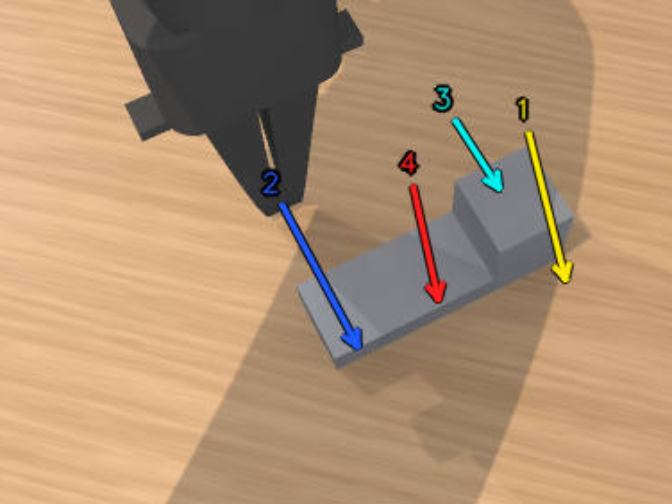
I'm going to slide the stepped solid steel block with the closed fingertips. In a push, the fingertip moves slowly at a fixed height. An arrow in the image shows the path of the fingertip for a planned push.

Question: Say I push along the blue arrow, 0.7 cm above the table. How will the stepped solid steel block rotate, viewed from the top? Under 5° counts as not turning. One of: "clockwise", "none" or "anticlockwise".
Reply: anticlockwise
